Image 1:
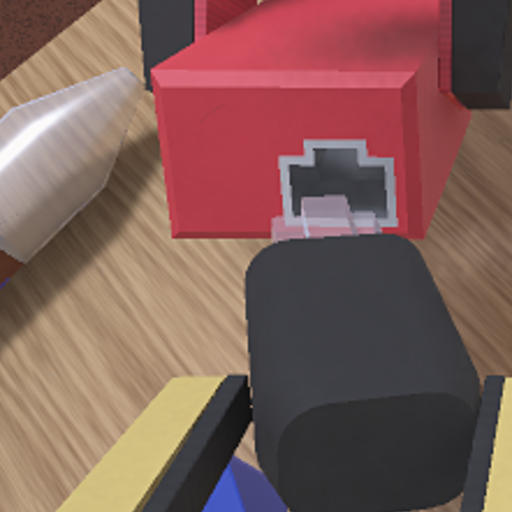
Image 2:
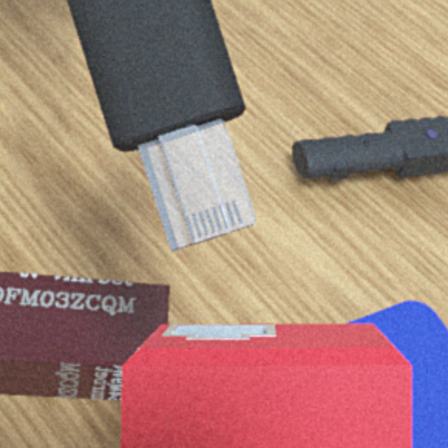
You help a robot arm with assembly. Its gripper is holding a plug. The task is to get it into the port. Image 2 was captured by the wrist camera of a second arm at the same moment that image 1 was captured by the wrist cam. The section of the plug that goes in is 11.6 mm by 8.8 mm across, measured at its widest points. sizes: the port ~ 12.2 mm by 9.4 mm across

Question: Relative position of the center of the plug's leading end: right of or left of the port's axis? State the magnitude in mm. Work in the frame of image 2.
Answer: 0.8 mm left

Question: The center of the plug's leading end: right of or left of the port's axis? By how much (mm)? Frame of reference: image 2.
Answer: 0.8 mm left

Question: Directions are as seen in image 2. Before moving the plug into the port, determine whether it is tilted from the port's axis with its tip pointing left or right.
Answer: right

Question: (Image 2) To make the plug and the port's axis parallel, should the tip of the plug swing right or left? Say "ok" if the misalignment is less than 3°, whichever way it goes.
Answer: left

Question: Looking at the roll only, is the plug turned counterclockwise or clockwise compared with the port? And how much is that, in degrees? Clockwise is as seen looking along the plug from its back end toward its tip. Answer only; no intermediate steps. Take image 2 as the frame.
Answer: 3° clockwise

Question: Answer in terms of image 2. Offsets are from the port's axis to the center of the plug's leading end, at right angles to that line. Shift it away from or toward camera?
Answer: Toward

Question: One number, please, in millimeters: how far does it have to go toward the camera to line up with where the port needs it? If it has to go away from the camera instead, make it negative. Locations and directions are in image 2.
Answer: +1.7 mm
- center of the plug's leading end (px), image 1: (324, 240)
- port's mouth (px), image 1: (338, 191)
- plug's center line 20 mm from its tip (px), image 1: (342, 309)
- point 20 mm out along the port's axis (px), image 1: (299, 252)
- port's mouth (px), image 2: (220, 330)
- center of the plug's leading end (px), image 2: (215, 236)
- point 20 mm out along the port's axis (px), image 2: (222, 179)
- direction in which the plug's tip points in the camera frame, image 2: [0.31, 0.95, -0.04]
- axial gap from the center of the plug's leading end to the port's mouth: 12.3 mm
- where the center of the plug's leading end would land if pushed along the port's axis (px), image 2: (215, 328)
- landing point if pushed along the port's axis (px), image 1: (346, 203)
